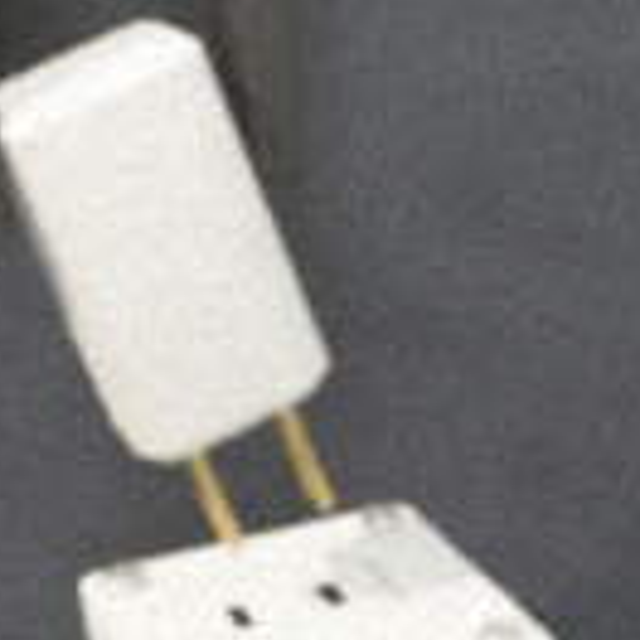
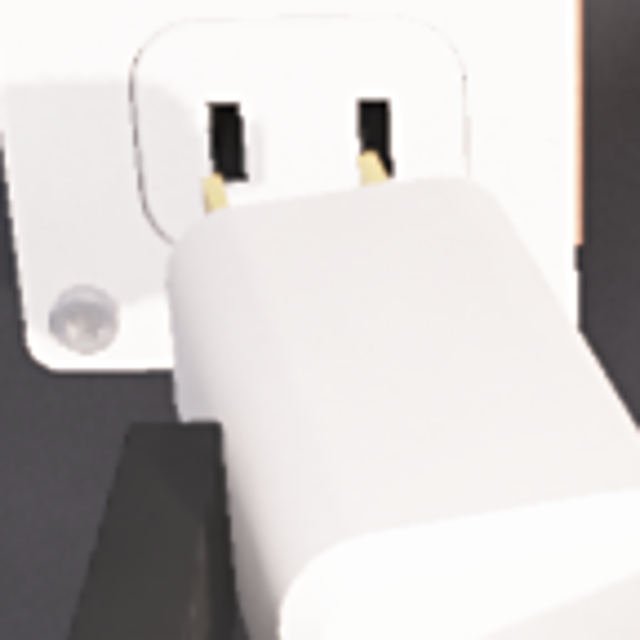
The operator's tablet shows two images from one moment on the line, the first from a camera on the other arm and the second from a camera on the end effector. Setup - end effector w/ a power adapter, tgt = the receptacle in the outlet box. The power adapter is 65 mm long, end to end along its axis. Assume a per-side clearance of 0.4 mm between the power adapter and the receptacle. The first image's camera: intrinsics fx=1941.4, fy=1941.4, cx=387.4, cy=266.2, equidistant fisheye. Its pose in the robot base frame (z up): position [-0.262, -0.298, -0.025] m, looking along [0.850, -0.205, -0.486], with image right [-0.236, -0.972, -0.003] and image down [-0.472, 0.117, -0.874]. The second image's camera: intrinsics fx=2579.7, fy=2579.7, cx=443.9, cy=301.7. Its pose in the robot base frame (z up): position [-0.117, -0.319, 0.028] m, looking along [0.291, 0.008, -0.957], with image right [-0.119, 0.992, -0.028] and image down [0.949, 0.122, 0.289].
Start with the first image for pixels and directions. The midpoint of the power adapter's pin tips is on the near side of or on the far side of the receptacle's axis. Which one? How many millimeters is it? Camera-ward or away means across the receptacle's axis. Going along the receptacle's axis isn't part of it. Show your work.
The first image: tip at x=278, y=523, receptacle at x=286, y=605
The second image: tip at x=289, y=197, receptacle at x=300, y=140
Let g be the gap along the axis, d the offset away from the first image's camera, and s the offset to the right in the first image
s ≈ 0.3 mm
In the first image it looks 10.6 mm out along the axis: 0.89 g + 0.45 d = 10.6
In the second image it looks 4.7 mm out along the axis: 0.45 g + 0.89 d - 0.07 s = 4.7
Solving: g = 12.4 mm, d = -1.0 mm
So: near side, 1.0 mm
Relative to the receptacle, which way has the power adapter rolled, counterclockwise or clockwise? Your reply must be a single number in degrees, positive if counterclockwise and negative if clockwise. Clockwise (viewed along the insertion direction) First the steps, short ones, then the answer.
Across its tip, its midline runs from x=229, y=549 to x=326, y=498
Matched to the receptacle, that would run from x=229, y=549 to x=326, y=498
So it's rolled about 0°
So: 0
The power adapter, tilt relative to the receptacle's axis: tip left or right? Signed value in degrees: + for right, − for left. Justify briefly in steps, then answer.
Tip at x=278, y=523
50 mm back along its center line: x=128, y=179
If it were straight, that would be at x=235, y=146
The difference has a component of 109.3 px left
At about 8.32 px/mm, that's 109.3 / 8.32 = 13.1 mm
Its tail end leans asin(13.1 / 50) = 15° that way, so its tip points right
So: 15
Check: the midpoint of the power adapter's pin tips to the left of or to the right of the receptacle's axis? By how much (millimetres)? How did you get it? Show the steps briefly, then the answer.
Tip at x=278, y=523, receptacle at x=286, y=605
Gap along the axis ≈ 12.3 mm
Pushed straight in, it lands at x=288, y=608
Its miss has a component of 2.0 px right
Scale that way ≈ 7.61 px/mm
Offset = 2.0 / 7.61 = 0.3 mm
So: right, 0.3 mm
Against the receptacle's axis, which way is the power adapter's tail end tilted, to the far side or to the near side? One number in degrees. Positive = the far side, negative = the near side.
-4
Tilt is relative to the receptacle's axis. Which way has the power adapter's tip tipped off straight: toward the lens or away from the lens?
Away from the lens, by 4°.
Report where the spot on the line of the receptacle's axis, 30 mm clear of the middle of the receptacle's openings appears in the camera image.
x=260, y=394
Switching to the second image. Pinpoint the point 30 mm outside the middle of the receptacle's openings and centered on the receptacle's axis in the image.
x=273, y=317
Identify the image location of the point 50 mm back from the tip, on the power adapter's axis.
x=443, y=542
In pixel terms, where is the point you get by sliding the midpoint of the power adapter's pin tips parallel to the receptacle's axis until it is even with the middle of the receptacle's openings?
x=300, y=131
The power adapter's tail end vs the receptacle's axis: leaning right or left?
right
